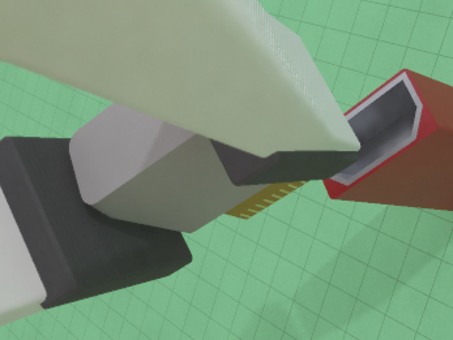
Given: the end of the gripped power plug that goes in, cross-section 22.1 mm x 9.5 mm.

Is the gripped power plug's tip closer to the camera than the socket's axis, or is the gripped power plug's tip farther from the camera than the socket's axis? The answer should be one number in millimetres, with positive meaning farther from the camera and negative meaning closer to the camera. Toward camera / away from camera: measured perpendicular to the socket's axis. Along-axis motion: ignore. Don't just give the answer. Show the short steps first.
Tip at (270,179), socket at (367,135)
Gap along the axis ≈ 10.1 mm
Pushed straight in, it lands at (302,183)
Its miss has a component of 55.7 px farther from the camera
Scale that way ≈ 4.12 px/mm
Offset = 55.7 / 4.12 = 13.5 mm
=> 13.5
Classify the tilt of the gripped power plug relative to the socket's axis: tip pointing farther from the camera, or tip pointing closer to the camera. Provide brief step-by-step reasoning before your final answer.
If it were straight, the gripped power plug would be seen about 41° from end-on
It's seen about 33° from end-on
Its tail end leans 41 - 33 = 8° closer to the camera, so its tip points farther from the camera
=> Farther
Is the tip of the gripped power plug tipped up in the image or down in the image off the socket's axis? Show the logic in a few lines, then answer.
Tip at (270,179)
30 mm back along its center line: (171,144)
If it were straight, that would be at (148,164)
The difference has a component of 24.6 px up in the image
At about 6.28 px/mm, that's 24.6 / 6.28 = 3.9 mm
Its tail end leans asin(3.9 / 30) = 7° that way, so its tip points down in the image
=> Down
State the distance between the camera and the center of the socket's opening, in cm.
13.6 cm
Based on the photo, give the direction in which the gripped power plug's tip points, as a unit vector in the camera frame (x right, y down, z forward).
[0.52, 0.21, 0.83]
